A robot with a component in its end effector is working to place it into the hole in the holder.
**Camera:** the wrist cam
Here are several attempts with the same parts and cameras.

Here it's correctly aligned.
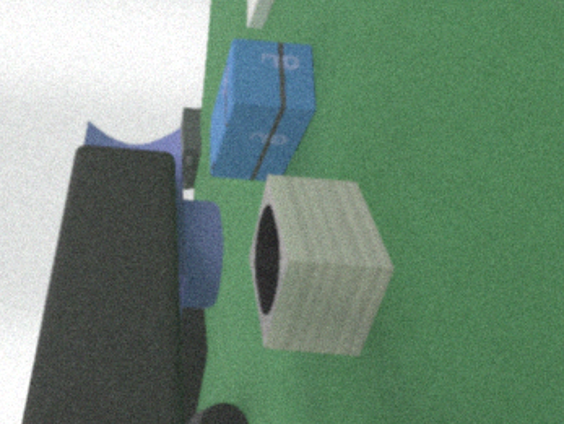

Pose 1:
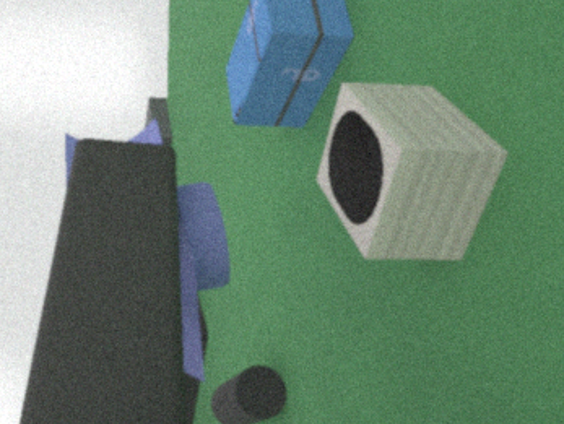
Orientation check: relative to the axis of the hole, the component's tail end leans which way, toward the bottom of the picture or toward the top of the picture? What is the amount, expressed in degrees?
Down, 10°
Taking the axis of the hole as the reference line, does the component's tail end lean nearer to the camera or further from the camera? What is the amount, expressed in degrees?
Further, 6°
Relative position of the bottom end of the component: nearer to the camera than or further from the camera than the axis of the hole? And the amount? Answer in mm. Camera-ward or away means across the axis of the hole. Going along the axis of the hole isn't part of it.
Further, 12.2 mm
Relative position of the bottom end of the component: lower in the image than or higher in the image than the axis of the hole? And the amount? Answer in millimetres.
Lower, 15.5 mm

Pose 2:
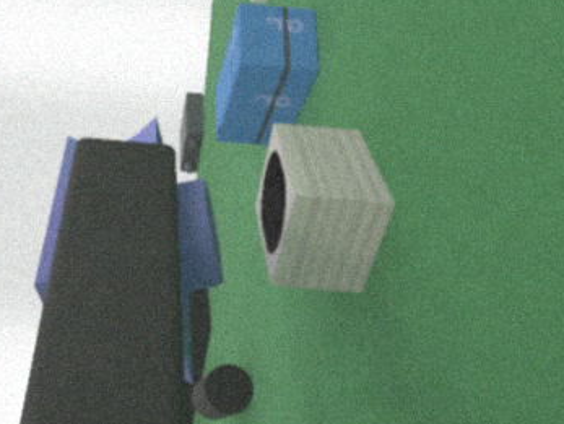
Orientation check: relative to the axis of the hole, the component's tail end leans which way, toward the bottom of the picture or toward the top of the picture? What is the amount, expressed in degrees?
Down, 16°
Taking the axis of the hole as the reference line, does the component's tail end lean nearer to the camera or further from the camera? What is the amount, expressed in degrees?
Further, 11°
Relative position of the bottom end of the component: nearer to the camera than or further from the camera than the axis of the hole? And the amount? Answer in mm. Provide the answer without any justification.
Nearer, 11.4 mm
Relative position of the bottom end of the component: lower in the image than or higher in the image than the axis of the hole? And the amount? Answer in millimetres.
Lower, 7.9 mm

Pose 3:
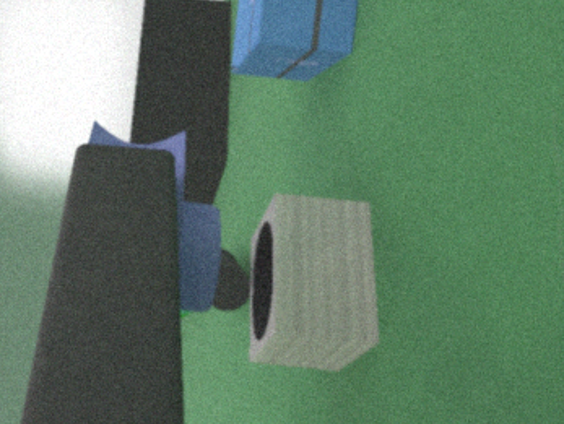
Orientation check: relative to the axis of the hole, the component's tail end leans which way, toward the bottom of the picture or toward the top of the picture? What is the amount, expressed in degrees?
Up, 2°
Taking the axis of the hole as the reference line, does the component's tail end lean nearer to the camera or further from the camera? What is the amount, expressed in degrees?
Further, 1°
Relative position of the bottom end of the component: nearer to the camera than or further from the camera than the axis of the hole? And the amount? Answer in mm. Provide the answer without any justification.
Nearer, 1.4 mm
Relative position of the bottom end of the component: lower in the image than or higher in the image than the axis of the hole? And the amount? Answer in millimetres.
Higher, 3.8 mm

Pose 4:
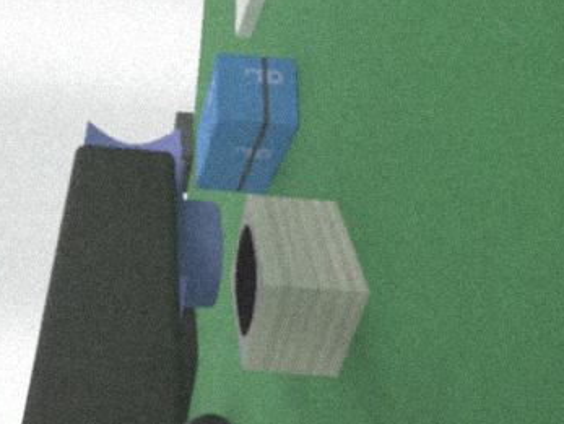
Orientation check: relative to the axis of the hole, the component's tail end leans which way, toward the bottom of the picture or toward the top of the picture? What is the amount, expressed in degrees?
0°
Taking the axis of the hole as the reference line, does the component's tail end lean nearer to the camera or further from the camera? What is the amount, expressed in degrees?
0°
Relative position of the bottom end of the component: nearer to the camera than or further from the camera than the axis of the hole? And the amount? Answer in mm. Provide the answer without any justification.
Nearer, 0.3 mm
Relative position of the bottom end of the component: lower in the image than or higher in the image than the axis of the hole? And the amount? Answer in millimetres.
Higher, 5.2 mm

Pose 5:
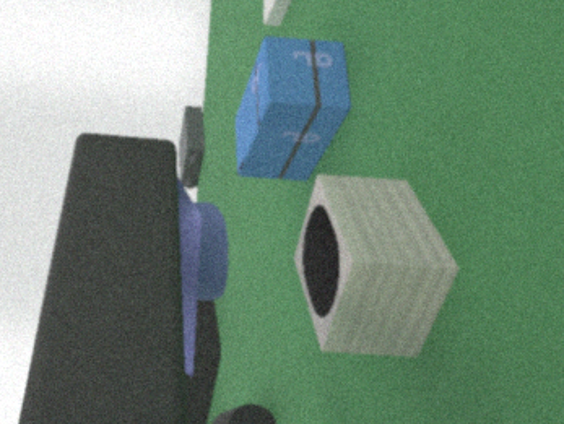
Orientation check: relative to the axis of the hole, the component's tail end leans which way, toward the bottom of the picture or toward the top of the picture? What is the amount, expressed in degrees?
Down, 4°
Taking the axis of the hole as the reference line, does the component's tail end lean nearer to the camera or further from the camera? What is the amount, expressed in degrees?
Nearer, 2°
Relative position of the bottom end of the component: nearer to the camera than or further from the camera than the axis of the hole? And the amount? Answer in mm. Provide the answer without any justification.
Further, 5.2 mm
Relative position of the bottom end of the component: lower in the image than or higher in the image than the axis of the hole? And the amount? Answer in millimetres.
Higher, 0.8 mm

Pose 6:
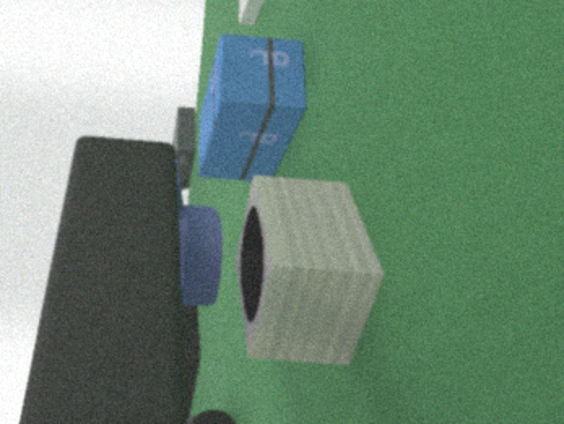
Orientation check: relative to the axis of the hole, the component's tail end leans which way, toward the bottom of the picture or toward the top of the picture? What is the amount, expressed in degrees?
Down, 1°
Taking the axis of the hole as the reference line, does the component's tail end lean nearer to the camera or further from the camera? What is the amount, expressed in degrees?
Further, 1°
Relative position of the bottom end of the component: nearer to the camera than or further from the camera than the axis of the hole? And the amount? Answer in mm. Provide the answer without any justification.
Further, 7.5 mm
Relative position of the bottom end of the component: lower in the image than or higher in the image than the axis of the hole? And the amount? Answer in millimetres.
Higher, 1.0 mm
